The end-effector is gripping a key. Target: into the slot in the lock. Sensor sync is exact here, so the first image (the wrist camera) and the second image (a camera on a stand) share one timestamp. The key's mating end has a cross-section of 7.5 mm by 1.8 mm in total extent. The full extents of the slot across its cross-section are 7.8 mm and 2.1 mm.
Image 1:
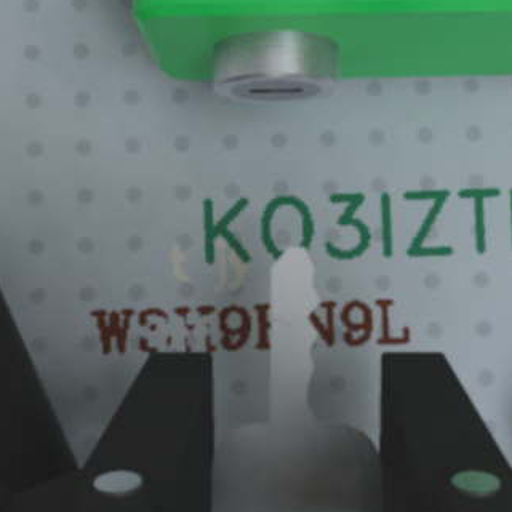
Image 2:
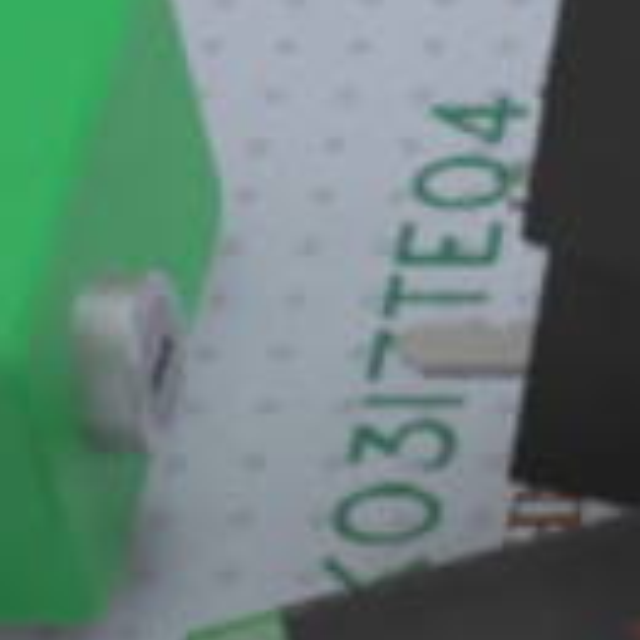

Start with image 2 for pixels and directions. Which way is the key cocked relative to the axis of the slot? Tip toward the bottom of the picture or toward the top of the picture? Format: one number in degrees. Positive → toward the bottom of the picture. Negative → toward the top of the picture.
1

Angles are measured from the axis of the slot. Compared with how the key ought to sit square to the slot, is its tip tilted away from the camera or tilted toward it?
Away from the camera

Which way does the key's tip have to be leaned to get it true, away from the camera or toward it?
Toward

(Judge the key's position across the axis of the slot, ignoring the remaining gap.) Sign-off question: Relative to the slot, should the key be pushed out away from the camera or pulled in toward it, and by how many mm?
In toward the camera, 2 mm

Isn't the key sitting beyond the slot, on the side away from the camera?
Yes
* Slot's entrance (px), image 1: (276, 90)
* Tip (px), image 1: (296, 248)
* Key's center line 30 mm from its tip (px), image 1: (296, 455)
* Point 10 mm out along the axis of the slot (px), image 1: (277, 157)
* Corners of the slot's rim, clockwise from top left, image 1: (249, 89), (302, 88), (302, 91), (250, 92)
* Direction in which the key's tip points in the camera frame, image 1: [0.00, -0.99, 0.11]
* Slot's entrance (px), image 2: (161, 363)
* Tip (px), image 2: (398, 346)
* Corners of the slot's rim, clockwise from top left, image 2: (167, 329), (171, 344), (155, 398), (151, 382)
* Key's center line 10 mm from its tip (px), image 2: (496, 345)
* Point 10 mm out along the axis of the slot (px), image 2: (260, 364)
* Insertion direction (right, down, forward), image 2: [-1.00, -0.02, 0.03]
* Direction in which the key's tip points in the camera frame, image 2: [-1.00, 0.00, 0.08]
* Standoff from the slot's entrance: 23 mm
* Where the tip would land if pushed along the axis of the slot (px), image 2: (166, 343)
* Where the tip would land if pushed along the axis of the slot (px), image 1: (293, 89)
